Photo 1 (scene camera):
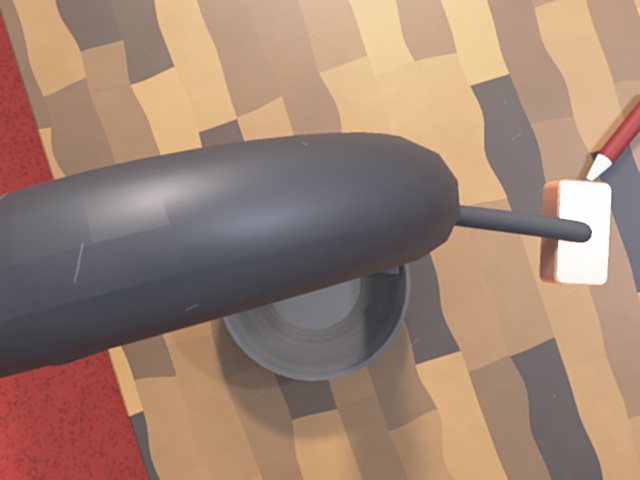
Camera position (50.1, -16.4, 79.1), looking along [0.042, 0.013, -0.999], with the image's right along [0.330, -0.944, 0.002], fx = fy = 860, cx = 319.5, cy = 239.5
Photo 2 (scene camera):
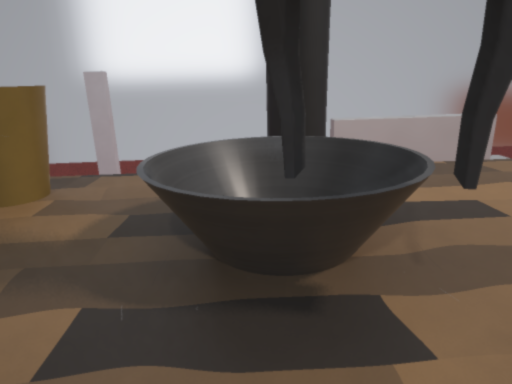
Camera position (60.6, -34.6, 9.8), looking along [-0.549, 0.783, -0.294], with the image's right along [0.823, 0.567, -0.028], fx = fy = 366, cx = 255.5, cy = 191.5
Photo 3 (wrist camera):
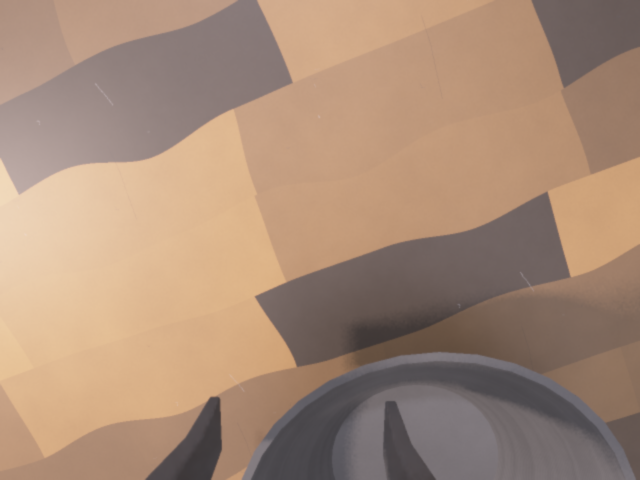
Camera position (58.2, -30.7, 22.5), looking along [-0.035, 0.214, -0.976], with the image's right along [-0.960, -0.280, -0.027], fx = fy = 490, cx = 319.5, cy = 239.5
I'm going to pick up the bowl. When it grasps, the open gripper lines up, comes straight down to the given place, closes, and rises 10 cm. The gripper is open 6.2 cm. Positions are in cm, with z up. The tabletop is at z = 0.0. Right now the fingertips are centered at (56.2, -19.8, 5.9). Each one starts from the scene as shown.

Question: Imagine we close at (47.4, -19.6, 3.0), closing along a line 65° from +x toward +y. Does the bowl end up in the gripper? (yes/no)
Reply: no

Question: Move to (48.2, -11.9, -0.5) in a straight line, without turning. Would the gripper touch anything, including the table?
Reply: Yes.
